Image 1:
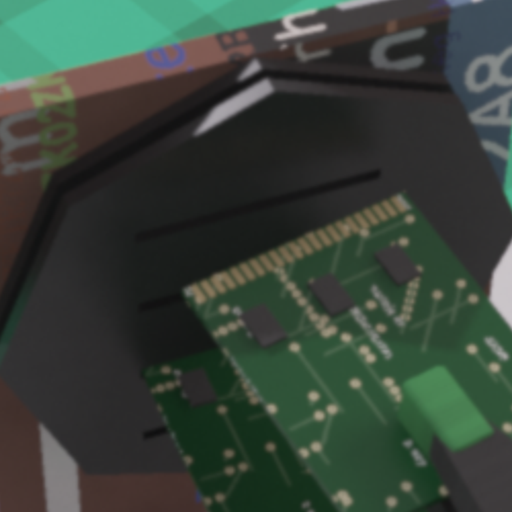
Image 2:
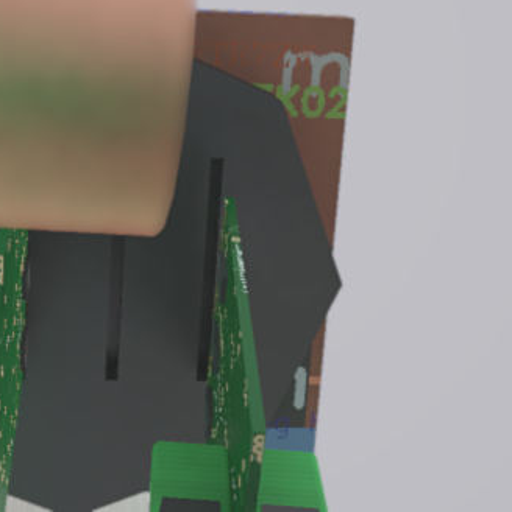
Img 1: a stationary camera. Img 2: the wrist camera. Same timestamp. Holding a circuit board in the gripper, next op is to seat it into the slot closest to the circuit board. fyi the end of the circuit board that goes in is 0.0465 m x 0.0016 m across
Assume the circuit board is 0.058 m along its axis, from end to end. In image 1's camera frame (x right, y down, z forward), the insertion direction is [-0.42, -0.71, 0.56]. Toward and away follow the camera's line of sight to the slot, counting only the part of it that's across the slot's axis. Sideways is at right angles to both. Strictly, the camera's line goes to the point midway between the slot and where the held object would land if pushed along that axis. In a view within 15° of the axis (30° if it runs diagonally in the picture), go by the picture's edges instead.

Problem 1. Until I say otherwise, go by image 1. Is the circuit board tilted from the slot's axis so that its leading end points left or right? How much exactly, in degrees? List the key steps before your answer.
Leading end at (294, 241)
30 mm back along its center line: (386, 361)
If it were straight, that would be at (360, 360)
The difference has a component of 22.6 px right
At about 5.79 px/mm, that's 22.6 / 5.79 = 3.9 mm
Its rear end leans asin(3.9 / 30) = 7° that way, so its leading end points left
So: Left, 7 deg
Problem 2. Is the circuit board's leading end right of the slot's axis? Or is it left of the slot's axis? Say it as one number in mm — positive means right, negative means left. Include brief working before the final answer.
Leading end at (294, 241), slot at (260, 205)
Gap along the axis ≈ 10.8 mm
Pushed straight in, it lands at (272, 201)
Its miss has a component of 13.0 px right
Scale that way ≈ 5.52 px/mm
Offset = 13.0 / 5.52 = 2.4 mm
So: +2.4
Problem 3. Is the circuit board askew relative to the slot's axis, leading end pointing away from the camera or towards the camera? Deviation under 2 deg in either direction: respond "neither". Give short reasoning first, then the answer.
If it were straight, the circuit board would be seen about 51° from end-on
It's seen about 60° from end-on
Its rear end leans 60 - 51 = 9° away from the camera, so its leading end points towards the camera
So: Towards
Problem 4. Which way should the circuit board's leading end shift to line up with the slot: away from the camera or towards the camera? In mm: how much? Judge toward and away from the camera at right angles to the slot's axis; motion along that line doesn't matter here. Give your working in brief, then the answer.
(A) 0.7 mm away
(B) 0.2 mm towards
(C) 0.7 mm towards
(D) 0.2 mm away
Image 1: leading end at (294, 241), slot at (260, 205)
Image 2: leading end at (218, 306), slot at (209, 272)
Let g be the gap along the axis, d the offset away from image 1's camera, and s the offset to the right in image 1
s ≈ 2.3 mm
In image 1 it looks 8.6 mm out along the axis: 0.76 g + 0.65 d = 8.6
In image 2 it looks -0.8 mm across the axis (right is positive): -1.0 d - 0.06 s = -0.8
Solving: g = 10.7 mm, d = 0.7 mm
So: C
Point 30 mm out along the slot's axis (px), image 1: (323, 321)
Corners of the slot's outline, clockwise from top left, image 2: (210, 157), (223, 158), (208, 381), (196, 381)
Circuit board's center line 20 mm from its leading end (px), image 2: (224, 377)
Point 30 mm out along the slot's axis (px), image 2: (237, 342)
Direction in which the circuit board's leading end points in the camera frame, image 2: [0.04, -0.34, 0.94]
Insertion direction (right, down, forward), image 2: [-0.07, -0.18, 0.98]
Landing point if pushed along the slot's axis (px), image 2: (209, 283)
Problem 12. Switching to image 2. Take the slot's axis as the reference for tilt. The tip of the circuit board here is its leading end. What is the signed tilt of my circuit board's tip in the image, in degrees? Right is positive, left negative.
10°
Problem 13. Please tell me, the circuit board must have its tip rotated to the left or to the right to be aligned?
To the left.
